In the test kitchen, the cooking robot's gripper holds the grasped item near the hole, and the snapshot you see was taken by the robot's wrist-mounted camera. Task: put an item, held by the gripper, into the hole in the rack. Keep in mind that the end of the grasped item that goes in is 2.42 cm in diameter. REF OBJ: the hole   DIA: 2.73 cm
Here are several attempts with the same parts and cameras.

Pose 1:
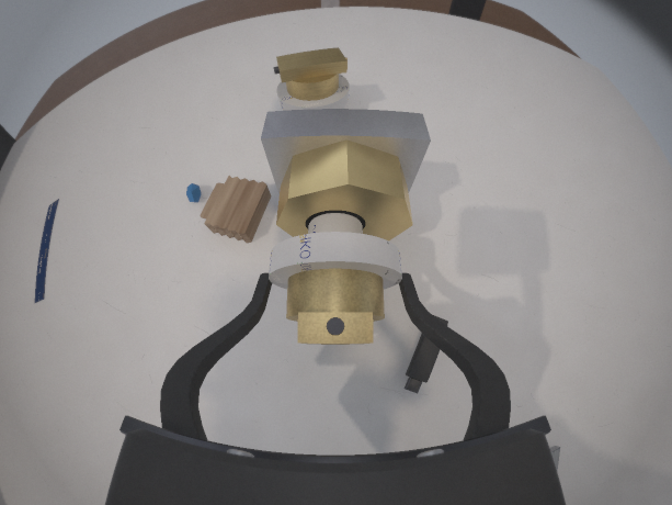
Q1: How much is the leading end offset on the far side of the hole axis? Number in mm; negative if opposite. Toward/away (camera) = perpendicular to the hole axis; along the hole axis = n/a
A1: 0.0
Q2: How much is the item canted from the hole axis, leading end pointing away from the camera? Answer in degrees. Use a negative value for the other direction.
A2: 0.0
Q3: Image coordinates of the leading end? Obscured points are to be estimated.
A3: (335, 225)
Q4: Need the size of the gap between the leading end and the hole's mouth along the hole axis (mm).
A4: 0.1 mm

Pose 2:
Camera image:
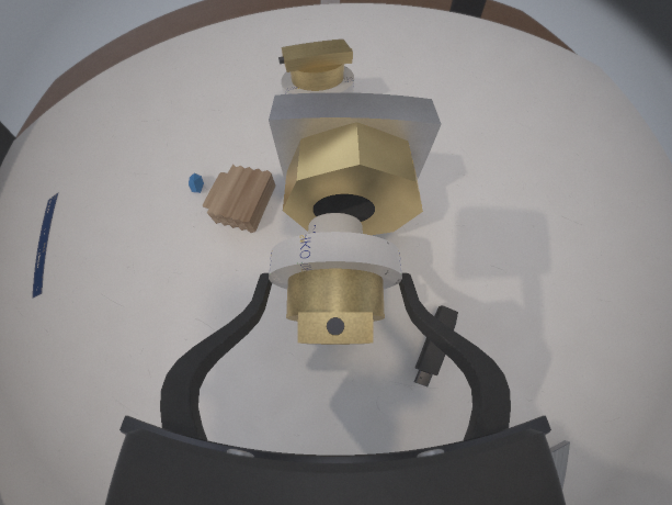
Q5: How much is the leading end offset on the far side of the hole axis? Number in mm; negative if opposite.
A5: +5.8
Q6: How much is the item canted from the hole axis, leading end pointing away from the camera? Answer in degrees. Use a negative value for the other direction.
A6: 0.0
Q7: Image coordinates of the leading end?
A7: (335, 225)
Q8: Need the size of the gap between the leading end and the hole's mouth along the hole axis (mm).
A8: 4.2 mm

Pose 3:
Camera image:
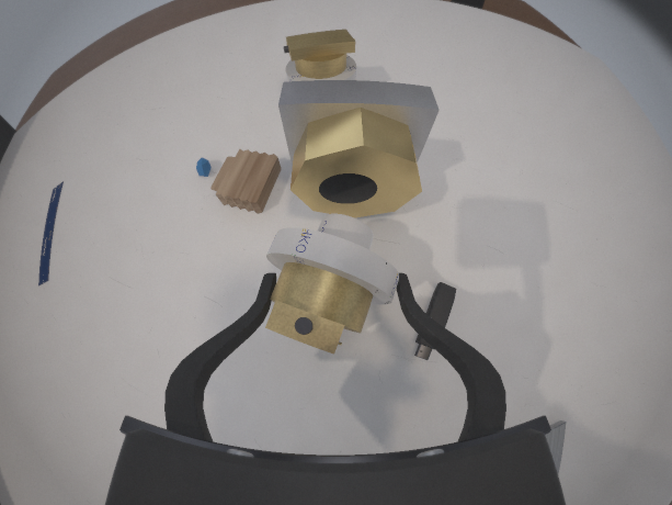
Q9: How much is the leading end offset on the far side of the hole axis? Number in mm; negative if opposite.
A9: +2.2
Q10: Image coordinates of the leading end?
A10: (348, 227)
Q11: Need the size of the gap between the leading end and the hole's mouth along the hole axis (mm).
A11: 18.0 mm

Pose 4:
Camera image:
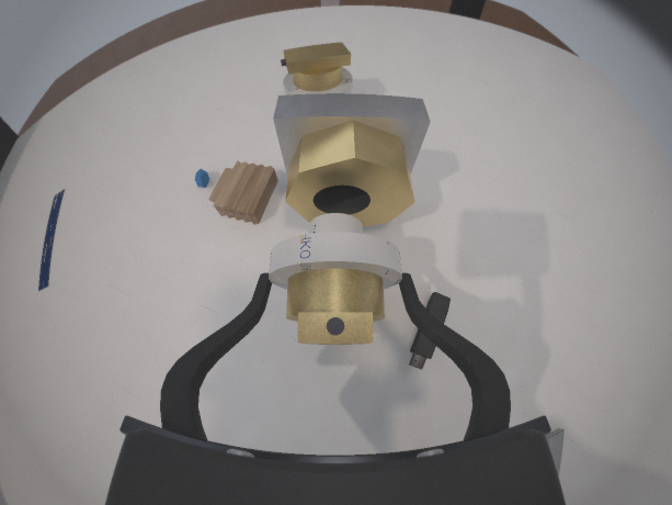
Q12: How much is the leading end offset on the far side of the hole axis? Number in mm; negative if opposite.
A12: -0.9
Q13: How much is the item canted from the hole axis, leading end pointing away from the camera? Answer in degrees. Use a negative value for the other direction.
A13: 0.0
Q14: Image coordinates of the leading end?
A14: (335, 225)
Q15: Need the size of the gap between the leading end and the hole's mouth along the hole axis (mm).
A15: 13.0 mm

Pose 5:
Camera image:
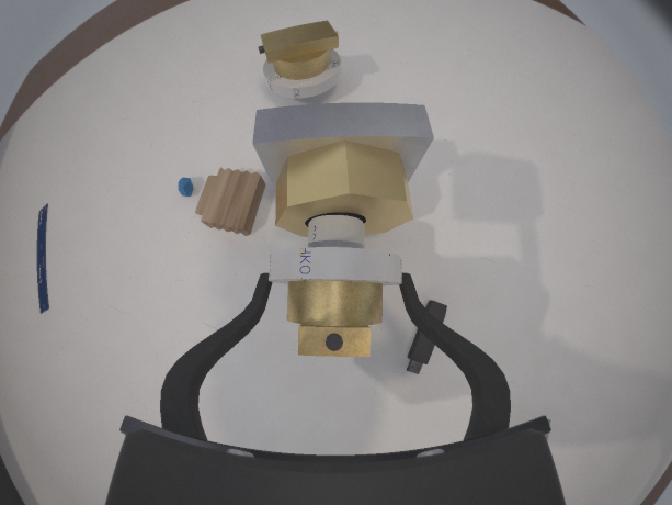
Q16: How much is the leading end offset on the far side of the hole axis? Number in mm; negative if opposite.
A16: -2.6
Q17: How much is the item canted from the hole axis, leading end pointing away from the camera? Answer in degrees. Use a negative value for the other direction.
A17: -1.1
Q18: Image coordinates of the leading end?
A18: (336, 223)
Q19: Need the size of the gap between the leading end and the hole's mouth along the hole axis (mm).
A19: 1.0 mm

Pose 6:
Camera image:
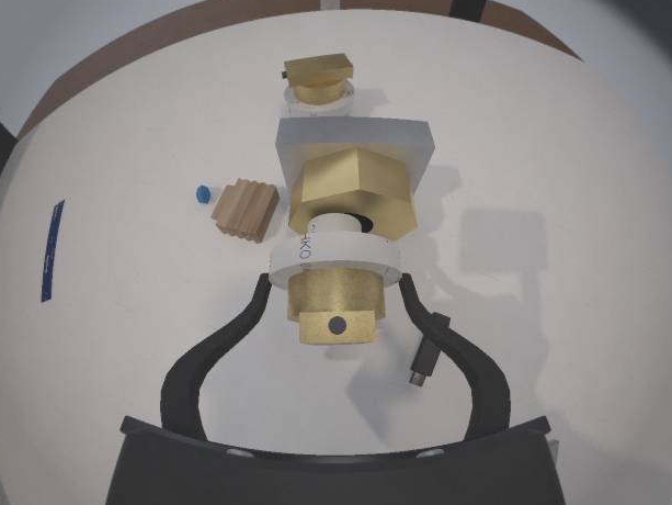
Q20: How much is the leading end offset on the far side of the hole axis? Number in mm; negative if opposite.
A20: -6.1
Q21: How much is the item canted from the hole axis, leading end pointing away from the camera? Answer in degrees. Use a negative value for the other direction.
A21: +0.6
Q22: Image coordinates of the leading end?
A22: (334, 225)
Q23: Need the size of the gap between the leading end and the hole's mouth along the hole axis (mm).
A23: 2.3 mm

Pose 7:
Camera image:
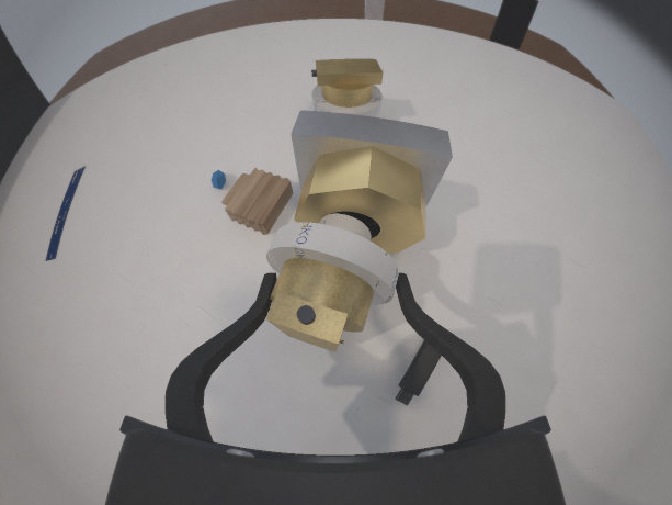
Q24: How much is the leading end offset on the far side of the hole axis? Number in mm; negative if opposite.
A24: -1.5
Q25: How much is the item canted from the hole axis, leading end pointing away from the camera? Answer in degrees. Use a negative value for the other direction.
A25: +2.1
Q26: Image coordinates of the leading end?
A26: (345, 228)
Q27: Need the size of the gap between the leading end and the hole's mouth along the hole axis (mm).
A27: 1.9 mm

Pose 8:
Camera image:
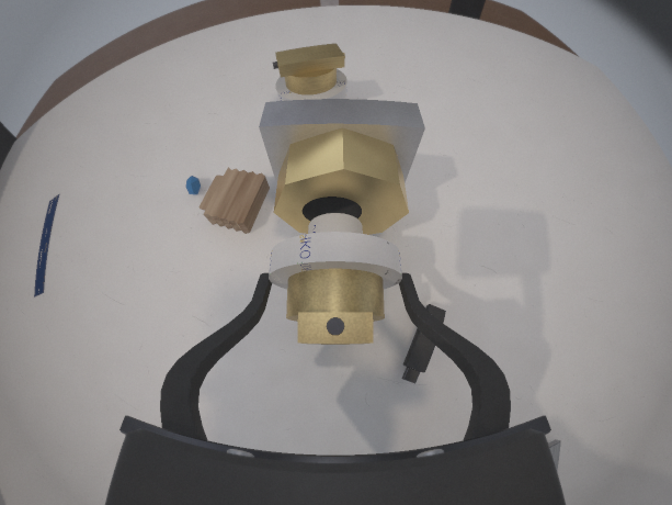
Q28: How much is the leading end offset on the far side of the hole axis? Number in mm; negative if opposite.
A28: +1.1
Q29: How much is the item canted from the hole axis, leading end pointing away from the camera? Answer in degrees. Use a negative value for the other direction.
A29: 0.0
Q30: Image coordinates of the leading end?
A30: (335, 225)
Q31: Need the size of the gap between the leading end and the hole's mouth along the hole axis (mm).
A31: 5.9 mm
